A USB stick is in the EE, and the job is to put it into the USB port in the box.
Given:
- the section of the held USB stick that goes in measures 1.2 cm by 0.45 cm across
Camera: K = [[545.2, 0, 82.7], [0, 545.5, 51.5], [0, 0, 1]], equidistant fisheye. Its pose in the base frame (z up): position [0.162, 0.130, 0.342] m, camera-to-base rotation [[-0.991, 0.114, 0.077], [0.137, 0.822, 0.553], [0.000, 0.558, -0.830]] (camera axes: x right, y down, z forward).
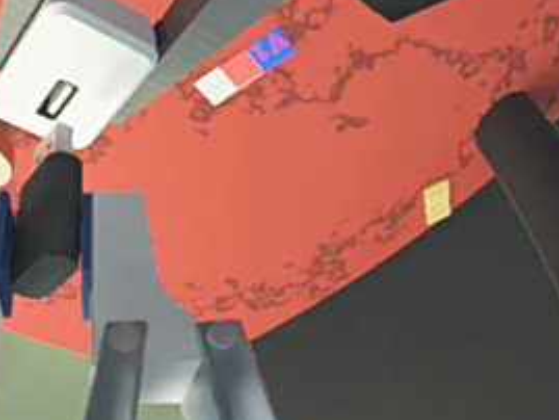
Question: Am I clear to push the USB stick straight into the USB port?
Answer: Yes. It's lined up and straight, so guide it straight in.

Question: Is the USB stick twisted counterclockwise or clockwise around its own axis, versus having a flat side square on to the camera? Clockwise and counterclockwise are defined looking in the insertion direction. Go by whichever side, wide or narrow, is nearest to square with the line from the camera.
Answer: Clockwise

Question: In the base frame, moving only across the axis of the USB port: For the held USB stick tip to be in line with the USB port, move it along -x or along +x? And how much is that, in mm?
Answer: 0.0 mm

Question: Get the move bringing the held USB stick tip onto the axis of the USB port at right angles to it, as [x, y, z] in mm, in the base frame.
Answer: [0.0, 0.0, 0.0]

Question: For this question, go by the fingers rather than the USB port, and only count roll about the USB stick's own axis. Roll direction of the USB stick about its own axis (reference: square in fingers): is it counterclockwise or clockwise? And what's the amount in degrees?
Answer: 30.8 degrees clockwise

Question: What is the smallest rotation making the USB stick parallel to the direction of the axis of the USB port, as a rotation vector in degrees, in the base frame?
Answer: [0, 0, 0]

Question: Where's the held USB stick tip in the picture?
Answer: [53, 139]

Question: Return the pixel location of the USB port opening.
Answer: [56, 100]

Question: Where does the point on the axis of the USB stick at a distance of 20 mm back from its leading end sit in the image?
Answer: [48, 205]

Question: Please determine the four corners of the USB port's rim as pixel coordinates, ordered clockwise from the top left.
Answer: [60, 79], [78, 88], [53, 120], [36, 112]

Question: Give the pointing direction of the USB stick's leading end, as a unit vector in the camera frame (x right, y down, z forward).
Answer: [0.01, -0.57, 0.82]

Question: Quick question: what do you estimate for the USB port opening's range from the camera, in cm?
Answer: 13.8 cm

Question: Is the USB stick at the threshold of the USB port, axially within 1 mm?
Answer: No

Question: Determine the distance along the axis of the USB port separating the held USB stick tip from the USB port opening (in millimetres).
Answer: 13.9

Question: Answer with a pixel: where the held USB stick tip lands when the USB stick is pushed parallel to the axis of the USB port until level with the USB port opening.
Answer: [56, 100]

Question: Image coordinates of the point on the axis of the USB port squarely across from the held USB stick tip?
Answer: [53, 139]

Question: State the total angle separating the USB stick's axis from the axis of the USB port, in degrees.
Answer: 0.1
